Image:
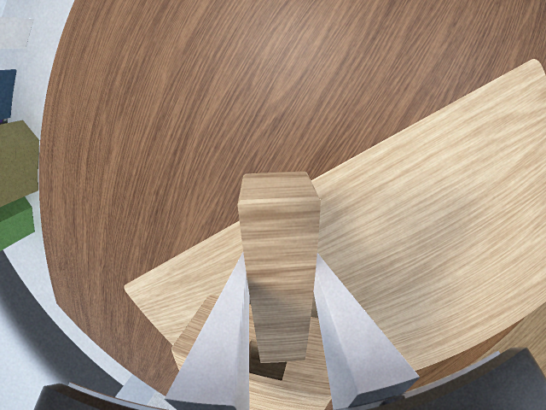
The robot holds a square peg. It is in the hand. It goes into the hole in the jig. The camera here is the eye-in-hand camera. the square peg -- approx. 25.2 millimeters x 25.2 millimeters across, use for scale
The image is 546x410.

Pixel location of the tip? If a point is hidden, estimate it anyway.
(281, 344)

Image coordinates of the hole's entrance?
(265, 358)

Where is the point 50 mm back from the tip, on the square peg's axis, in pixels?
(280, 290)

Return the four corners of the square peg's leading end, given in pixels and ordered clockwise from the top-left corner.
(261, 330), (298, 328), (302, 359), (262, 362)

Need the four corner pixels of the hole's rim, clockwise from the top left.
(251, 338), (290, 347), (281, 380), (238, 369)

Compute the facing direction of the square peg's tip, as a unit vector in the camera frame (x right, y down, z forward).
[0.04, 0.89, 0.45]

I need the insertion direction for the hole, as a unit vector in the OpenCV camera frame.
[-0.07, 0.93, 0.36]

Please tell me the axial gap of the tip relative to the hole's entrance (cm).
2.10 cm

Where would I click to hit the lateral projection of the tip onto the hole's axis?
(267, 340)

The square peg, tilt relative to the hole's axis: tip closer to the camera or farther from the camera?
farther

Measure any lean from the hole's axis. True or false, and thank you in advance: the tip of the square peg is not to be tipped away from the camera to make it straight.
True

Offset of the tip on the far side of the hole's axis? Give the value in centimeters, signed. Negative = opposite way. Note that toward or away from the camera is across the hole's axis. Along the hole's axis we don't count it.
-0.20

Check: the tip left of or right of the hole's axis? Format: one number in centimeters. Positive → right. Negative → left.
0.88

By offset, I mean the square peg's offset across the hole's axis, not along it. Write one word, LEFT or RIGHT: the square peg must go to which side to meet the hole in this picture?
LEFT

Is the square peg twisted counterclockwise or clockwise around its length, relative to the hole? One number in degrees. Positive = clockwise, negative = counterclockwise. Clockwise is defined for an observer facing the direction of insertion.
-16

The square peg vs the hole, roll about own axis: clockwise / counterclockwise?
counterclockwise

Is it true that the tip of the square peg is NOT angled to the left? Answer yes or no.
yes

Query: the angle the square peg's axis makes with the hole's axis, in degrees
8 deg

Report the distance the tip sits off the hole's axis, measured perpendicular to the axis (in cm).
0.90 cm
